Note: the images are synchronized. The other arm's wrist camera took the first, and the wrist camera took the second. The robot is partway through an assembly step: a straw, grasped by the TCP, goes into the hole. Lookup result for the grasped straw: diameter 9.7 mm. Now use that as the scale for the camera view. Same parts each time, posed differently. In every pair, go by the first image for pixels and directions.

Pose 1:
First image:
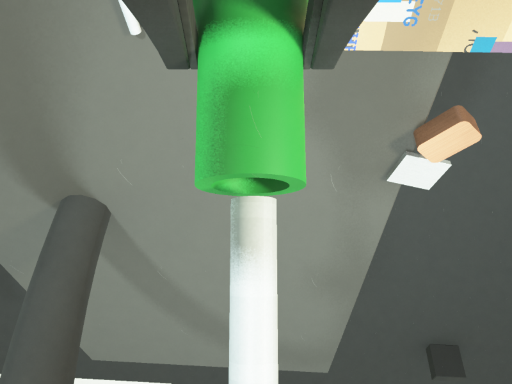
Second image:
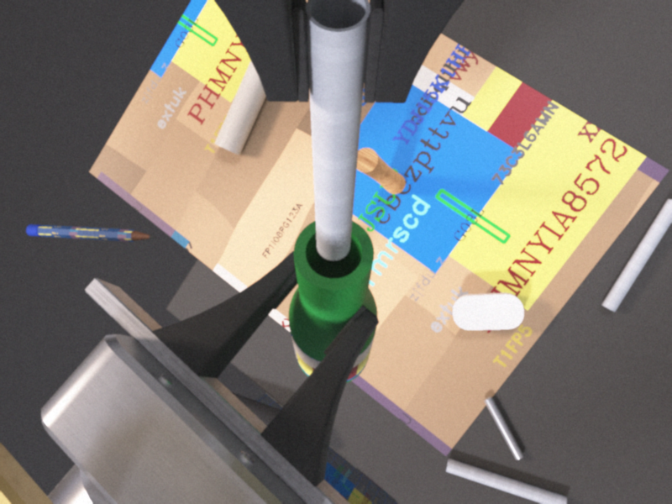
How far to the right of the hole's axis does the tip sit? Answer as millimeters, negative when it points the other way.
0.7

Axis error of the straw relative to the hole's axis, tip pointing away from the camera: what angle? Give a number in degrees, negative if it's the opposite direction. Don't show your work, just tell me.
0
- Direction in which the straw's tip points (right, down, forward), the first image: [0.00, -0.98, 0.19]

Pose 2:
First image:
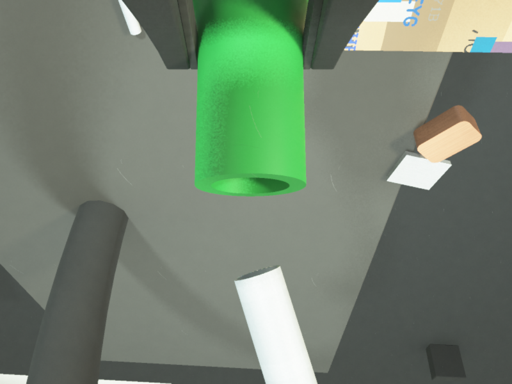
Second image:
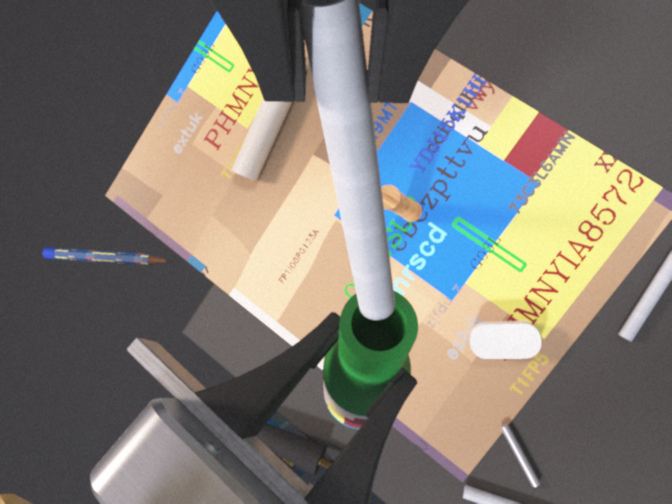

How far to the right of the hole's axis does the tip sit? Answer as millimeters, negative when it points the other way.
1.3

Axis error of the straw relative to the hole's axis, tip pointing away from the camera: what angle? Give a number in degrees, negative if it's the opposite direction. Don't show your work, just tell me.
-7
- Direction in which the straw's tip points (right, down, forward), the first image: [-0.30, -0.95, 0.08]

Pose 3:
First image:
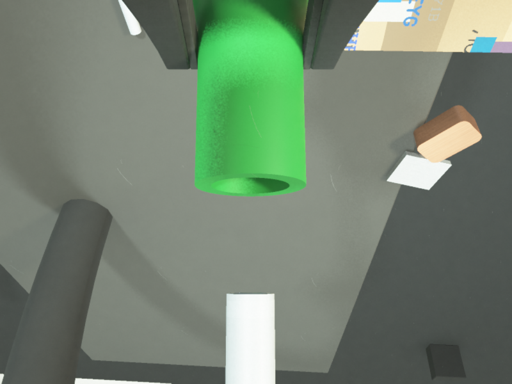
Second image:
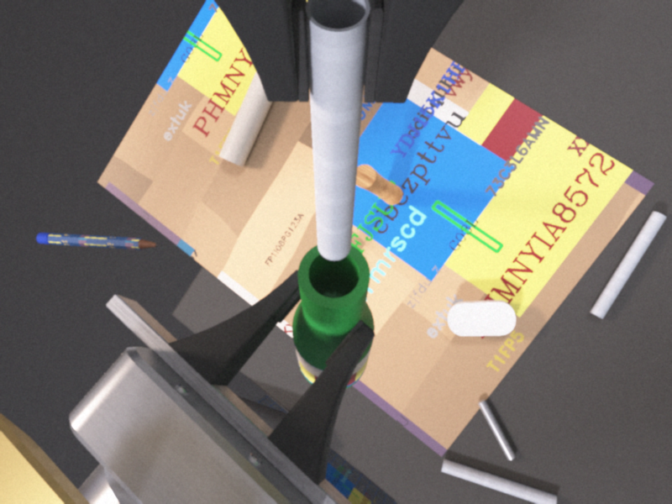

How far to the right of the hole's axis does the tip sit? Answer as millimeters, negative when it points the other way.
0.0

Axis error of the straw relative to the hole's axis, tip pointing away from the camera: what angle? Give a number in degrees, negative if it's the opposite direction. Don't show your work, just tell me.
0
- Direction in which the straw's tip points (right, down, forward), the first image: [0.00, -0.98, 0.20]

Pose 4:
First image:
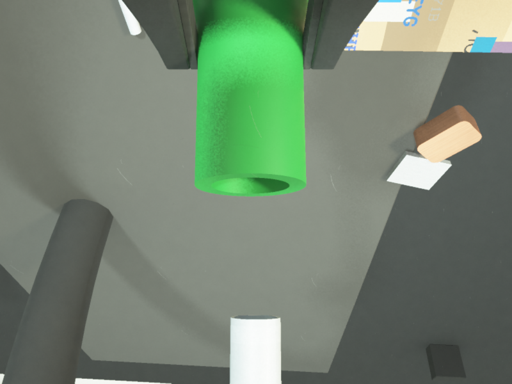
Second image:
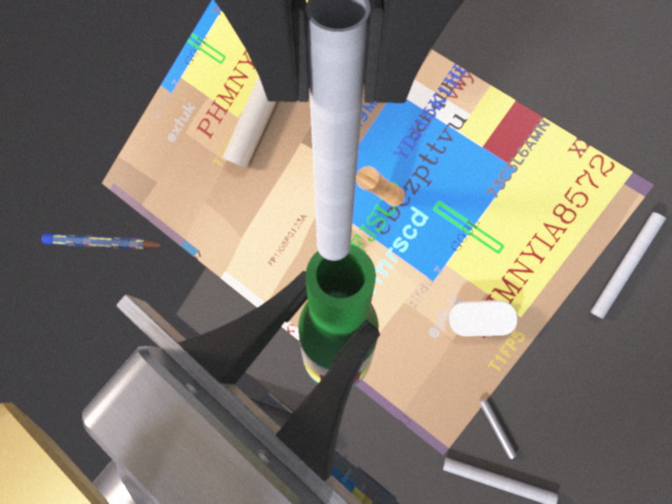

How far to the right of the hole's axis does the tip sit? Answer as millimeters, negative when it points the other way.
1.0

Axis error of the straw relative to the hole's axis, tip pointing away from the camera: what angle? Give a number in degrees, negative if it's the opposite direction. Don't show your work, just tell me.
0
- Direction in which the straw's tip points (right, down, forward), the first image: [0.00, -0.98, 0.20]
